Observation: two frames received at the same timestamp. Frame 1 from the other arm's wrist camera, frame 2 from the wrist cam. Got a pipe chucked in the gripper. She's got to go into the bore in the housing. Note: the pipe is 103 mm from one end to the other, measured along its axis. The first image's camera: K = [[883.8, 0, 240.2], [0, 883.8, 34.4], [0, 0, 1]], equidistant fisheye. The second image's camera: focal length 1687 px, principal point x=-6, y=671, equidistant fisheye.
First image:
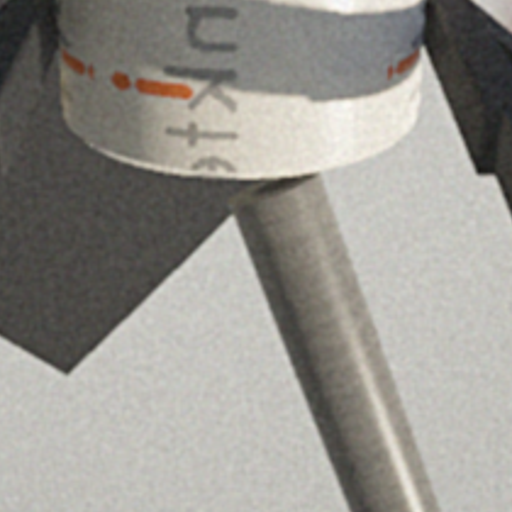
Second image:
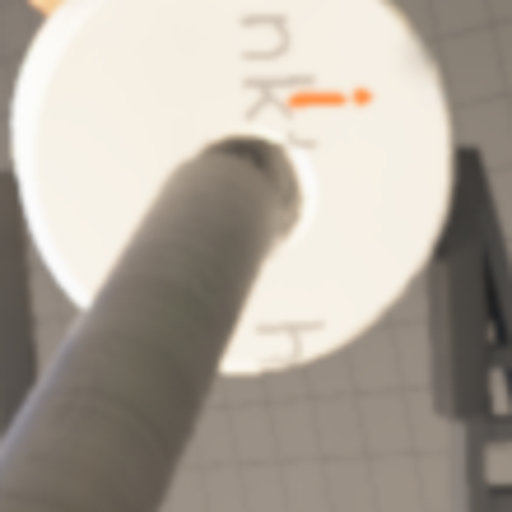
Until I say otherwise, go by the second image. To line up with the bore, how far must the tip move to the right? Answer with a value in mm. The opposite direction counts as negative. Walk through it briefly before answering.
Tip at x=218, y=211, bore at x=246, y=196
Gap along the axis ≈ 11.5 mm
Pushed straight in, it lands at x=204, y=197
Its miss has a component of 41.6 px to the left
Scale that way ≈ 7.94 px/mm
Offset = 41.6 / 7.94 = 5.2 mm
Answer: 5.2
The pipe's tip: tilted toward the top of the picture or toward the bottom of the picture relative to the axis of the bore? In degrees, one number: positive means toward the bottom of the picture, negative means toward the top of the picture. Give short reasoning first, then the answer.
Tip at x=218, y=211
50 mm back along its center line: x=110, y=420
If it were straight, that would be at x=297, y=301
The difference has a component of 133.5 px toward the bottom of the picture
At about 10.58 px/mm, that's 133.5 / 10.58 = 12.6 mm
Its tail end leans asin(12.6 / 50) = 15° that way, so its tip points toward the top of the picture
Answer: -15
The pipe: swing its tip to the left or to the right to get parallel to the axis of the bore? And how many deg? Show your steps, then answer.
Tip at x=218, y=211
50 mm back along its center line: x=110, y=420
If it were straight, that would be at x=297, y=301
The difference has a component of 175.5 px to the left
At about 10.83 px/mm, that's 175.5 / 10.83 = 16.2 mm
Its tail end leans asin(16.2 / 50) = 19° that way, so its tip points to the right
Answer: Left, 19°
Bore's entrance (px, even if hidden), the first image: x=240, y=117
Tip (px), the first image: x=273, y=186
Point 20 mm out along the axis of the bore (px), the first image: x=240, y=234
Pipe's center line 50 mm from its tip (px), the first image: x=372, y=450
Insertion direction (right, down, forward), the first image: [0.00, -0.96, -0.27]
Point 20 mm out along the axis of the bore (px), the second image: x=274, y=222
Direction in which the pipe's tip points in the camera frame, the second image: [0.31, -0.61, 0.73]
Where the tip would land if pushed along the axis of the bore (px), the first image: x=274, y=117
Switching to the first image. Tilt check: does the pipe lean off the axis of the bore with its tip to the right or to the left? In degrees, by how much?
Left, 20°
